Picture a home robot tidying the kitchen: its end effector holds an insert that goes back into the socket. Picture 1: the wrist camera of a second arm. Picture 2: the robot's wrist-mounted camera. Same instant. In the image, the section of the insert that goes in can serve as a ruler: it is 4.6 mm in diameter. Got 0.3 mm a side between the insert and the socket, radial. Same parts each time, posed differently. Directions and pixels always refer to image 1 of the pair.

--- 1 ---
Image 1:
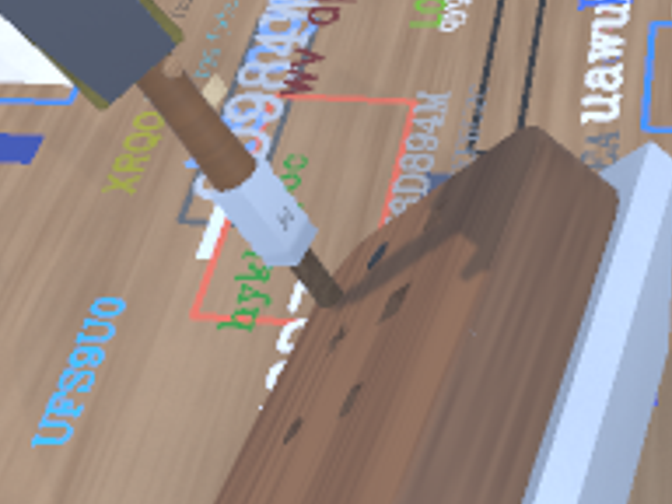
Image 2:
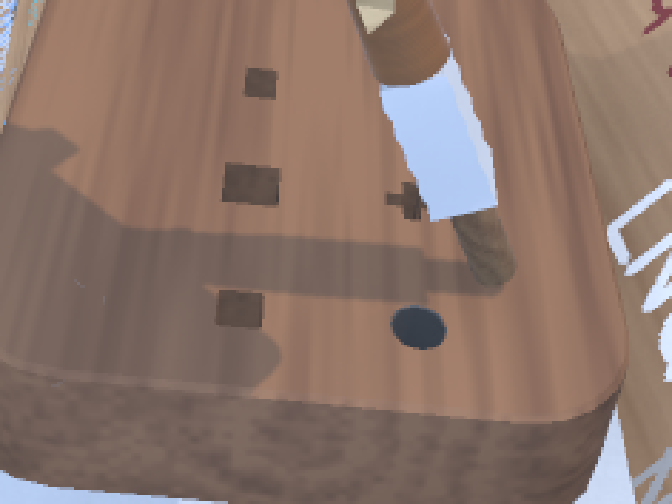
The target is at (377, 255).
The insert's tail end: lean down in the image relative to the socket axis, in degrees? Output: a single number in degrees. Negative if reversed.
-16
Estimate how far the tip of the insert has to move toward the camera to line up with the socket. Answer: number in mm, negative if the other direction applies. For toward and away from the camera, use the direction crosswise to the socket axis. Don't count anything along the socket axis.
3

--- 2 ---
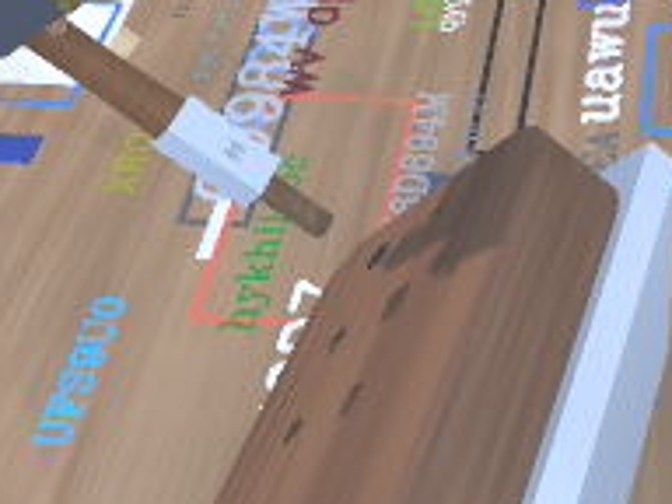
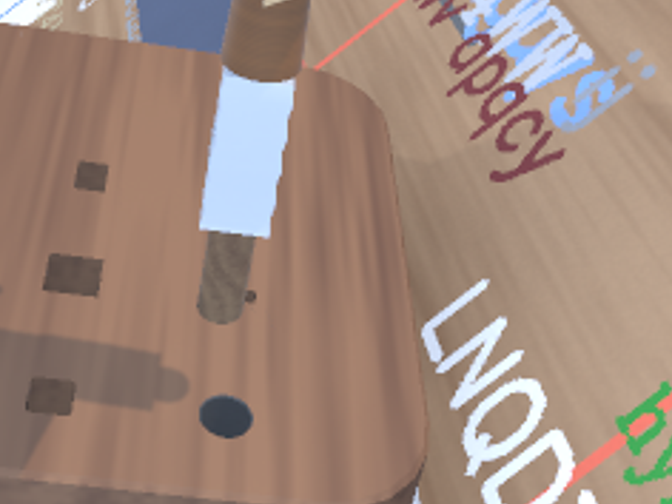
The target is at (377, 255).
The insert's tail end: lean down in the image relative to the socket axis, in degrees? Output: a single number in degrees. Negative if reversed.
0
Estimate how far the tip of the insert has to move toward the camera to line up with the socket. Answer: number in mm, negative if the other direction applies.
-4

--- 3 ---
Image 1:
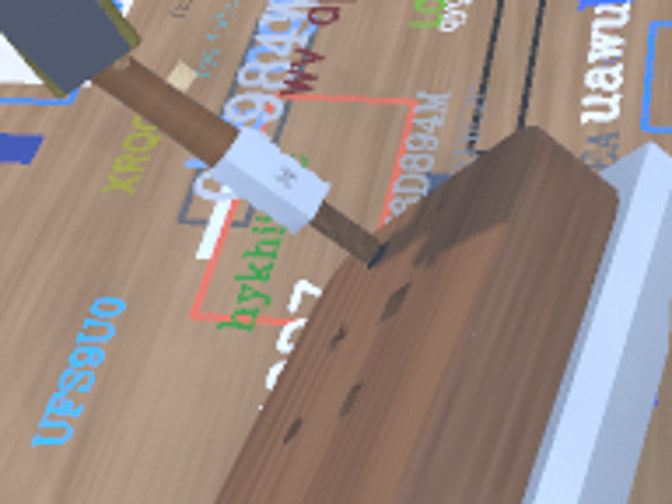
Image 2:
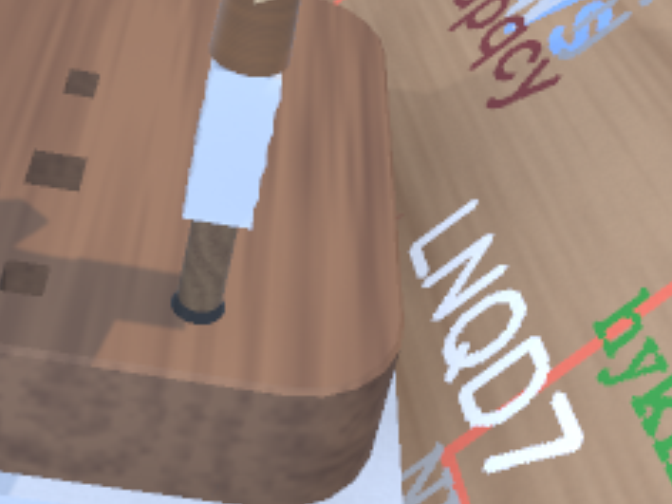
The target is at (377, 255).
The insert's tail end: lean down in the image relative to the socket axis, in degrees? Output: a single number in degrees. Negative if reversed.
0
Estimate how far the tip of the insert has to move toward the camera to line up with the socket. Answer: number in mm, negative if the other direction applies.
0

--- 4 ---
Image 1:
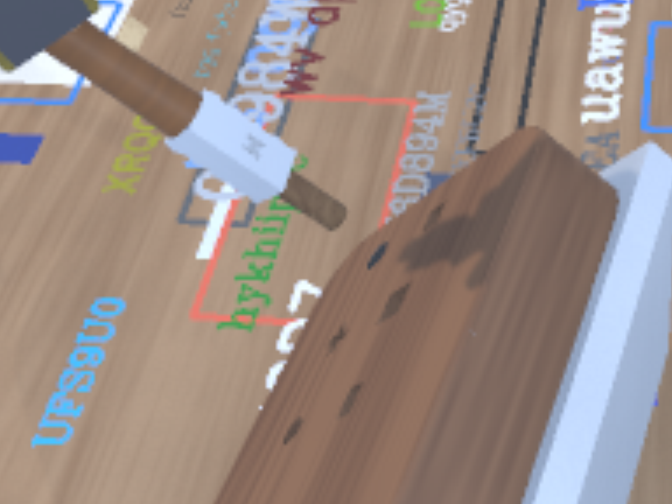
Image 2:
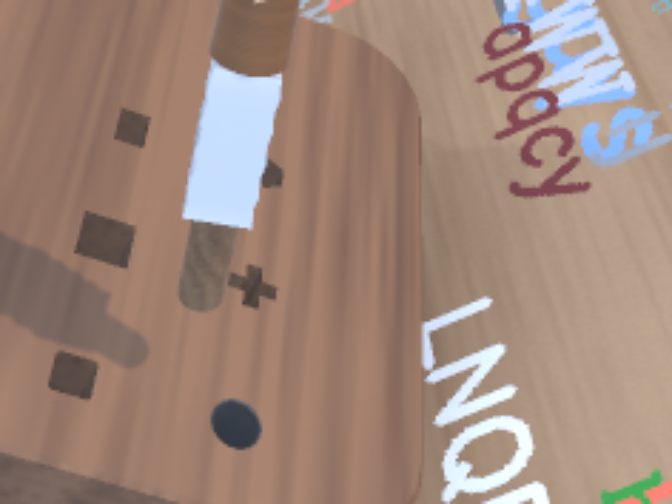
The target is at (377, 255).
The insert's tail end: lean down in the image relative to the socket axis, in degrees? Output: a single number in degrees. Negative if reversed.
1
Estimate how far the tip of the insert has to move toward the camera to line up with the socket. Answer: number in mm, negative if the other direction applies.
-10

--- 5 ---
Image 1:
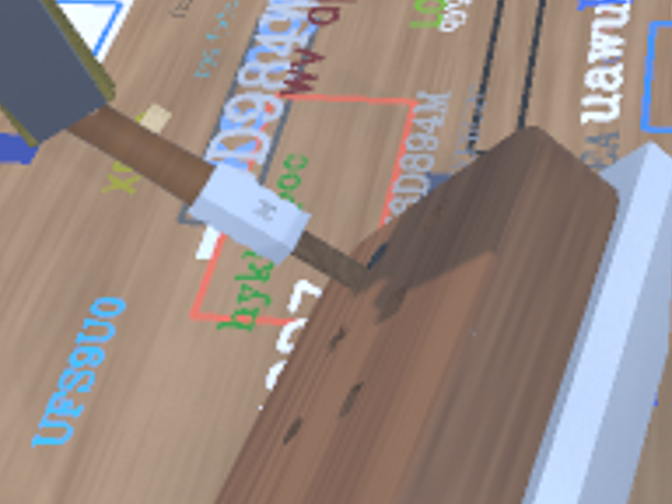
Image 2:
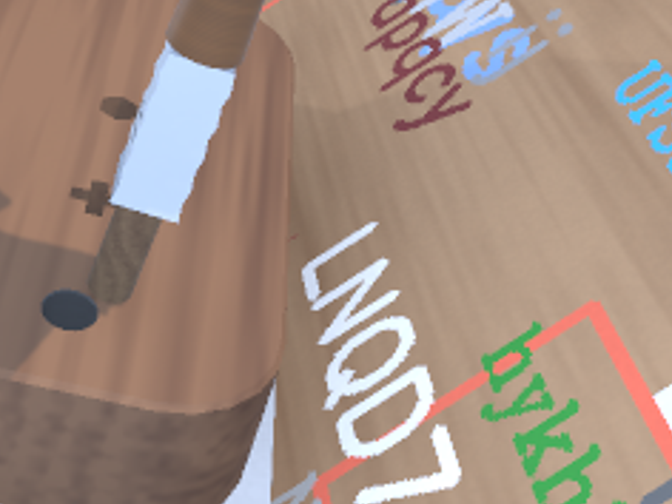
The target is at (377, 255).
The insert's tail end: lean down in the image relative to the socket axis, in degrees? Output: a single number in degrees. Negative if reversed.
4
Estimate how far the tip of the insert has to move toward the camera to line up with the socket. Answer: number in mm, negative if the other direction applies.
1
